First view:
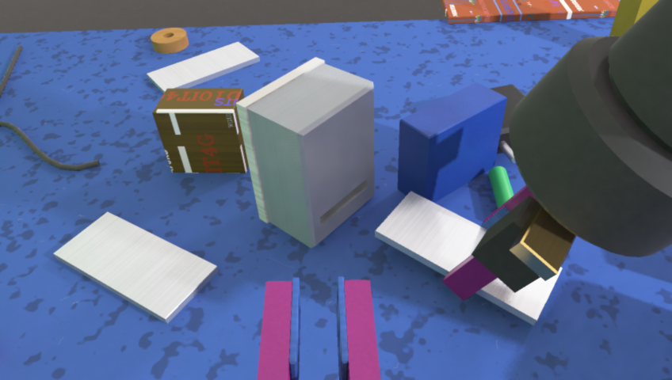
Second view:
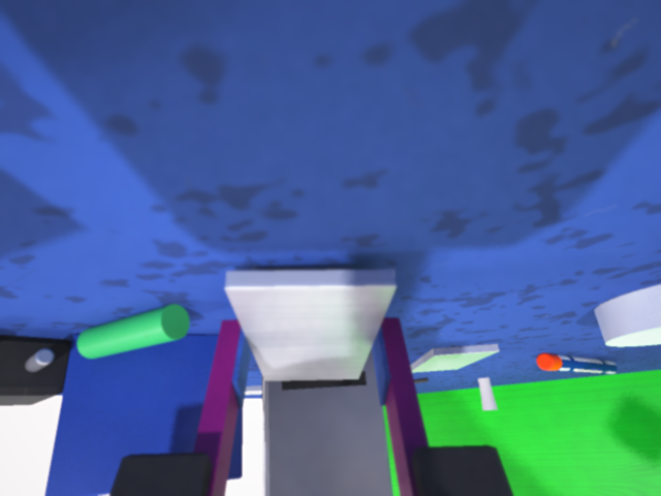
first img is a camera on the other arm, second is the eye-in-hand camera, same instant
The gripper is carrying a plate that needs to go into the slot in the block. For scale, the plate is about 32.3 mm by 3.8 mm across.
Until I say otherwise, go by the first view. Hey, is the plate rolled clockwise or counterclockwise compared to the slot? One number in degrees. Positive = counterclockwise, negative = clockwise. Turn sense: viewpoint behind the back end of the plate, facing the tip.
-3
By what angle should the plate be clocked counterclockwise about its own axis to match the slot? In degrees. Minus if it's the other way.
3
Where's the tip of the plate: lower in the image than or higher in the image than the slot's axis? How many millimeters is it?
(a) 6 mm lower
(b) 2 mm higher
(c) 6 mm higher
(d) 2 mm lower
c
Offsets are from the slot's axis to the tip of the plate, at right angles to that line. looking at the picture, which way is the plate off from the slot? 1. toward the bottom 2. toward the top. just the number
2
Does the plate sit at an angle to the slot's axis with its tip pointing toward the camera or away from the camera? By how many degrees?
Toward, 10°
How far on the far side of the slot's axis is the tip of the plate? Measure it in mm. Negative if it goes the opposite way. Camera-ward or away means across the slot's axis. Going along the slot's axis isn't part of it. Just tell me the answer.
5
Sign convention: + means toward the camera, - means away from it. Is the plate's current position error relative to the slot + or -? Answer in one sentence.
The error is -.
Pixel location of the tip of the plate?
(393, 212)
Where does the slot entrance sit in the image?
(345, 201)
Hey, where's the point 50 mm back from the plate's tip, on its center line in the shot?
(494, 266)
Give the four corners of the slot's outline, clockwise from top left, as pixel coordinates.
(320, 217), (367, 178), (367, 187), (321, 226)
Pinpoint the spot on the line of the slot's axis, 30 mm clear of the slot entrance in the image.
(396, 229)
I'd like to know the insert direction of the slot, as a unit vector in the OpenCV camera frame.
[-0.75, -0.41, 0.52]
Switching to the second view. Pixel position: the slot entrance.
(324, 379)
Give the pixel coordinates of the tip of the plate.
(311, 374)
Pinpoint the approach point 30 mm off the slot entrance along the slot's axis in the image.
(337, 370)
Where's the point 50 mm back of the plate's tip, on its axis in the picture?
(311, 323)
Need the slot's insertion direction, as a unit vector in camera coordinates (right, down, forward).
[-0.14, 0.40, 0.91]
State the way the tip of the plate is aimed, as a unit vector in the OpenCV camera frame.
[-0.03, 0.51, 0.86]
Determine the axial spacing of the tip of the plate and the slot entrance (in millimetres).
22 mm
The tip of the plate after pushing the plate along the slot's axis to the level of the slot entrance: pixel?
(305, 381)
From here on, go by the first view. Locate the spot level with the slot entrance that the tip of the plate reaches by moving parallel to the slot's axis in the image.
(355, 192)
